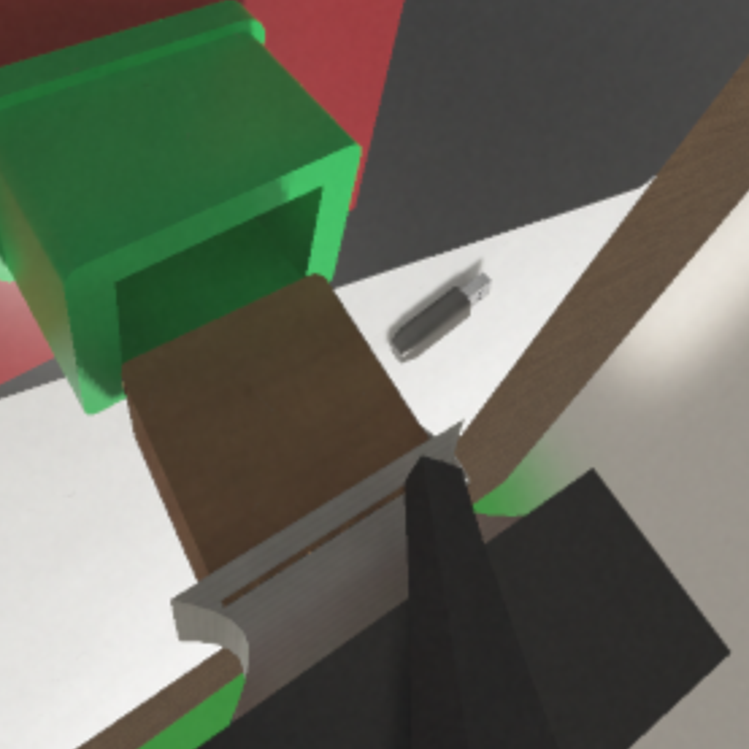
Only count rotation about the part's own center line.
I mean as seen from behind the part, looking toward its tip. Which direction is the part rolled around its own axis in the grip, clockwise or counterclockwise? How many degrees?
counterclockwise, 25°
